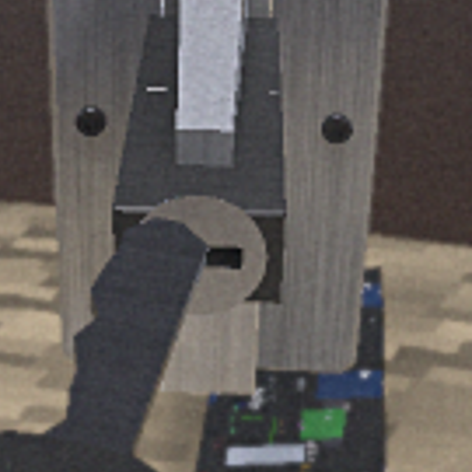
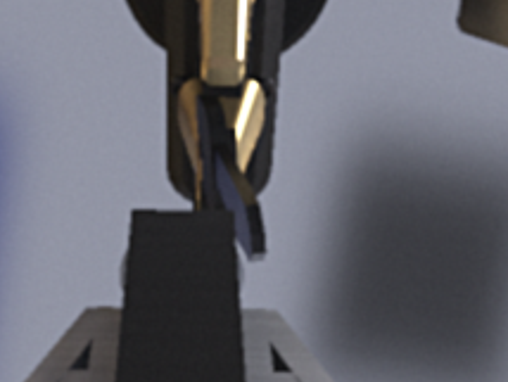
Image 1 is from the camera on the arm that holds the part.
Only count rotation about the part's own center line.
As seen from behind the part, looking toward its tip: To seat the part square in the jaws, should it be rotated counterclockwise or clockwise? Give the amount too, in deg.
Counterclockwise, 4.7°
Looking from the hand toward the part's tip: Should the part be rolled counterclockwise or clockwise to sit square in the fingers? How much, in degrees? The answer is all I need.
Counterclockwise, 4.7°
